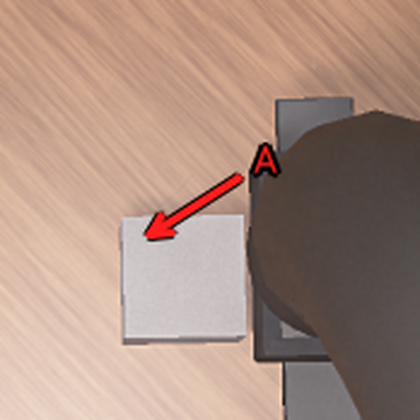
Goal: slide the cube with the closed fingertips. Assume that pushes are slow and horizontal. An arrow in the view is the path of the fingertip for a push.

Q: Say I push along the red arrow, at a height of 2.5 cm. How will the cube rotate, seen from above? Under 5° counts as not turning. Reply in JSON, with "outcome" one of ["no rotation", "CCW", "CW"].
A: {"outcome": "CCW"}
